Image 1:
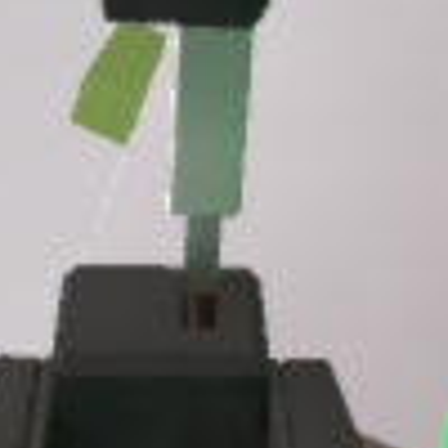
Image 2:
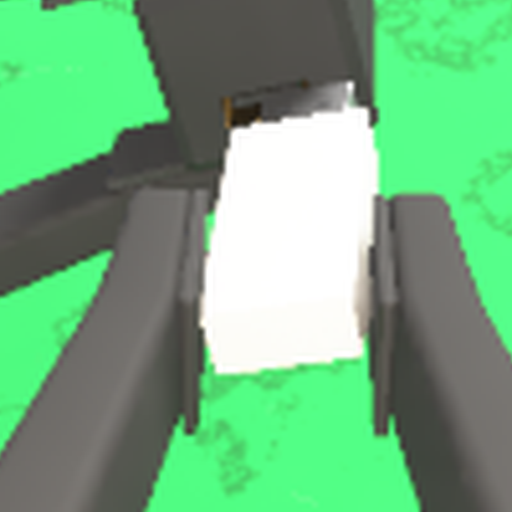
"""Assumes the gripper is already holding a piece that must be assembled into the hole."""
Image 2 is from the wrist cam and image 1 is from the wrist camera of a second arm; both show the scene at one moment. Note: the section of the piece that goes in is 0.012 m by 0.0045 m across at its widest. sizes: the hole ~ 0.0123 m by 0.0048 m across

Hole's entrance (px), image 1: [199, 305]
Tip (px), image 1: [200, 272]
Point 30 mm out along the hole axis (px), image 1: [206, 77]
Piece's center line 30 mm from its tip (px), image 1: [214, 48]
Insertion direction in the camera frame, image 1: [0.00, 0.83, 0.55]
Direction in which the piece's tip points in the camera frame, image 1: [-0.02, 0.81, 0.58]
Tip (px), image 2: [310, 102]
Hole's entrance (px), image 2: [268, 104]
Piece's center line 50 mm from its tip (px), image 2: [284, 317]
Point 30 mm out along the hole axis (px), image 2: [256, 214]
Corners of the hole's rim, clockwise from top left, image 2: [219, 98], [307, 78], [316, 110], [229, 129]
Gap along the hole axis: 1.9 mm
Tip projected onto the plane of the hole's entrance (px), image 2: [310, 96]
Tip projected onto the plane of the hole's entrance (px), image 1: [200, 285]
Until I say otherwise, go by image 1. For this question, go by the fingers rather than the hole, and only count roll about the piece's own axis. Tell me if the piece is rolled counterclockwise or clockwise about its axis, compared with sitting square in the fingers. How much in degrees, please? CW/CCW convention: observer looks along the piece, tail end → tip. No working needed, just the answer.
Counterclockwise, 13 deg
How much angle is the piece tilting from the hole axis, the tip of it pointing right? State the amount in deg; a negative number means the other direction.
-2
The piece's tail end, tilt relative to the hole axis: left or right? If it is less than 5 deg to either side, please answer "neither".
neither
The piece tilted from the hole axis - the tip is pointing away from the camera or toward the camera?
Away
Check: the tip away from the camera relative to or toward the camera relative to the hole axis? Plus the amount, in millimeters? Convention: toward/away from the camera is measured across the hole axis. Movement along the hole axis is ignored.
Away, 5.9 mm
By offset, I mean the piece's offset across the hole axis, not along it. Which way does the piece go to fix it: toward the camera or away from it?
Toward the camera, 5.9 mm.
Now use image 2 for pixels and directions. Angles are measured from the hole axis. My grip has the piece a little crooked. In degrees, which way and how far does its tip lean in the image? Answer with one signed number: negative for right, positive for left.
-2°
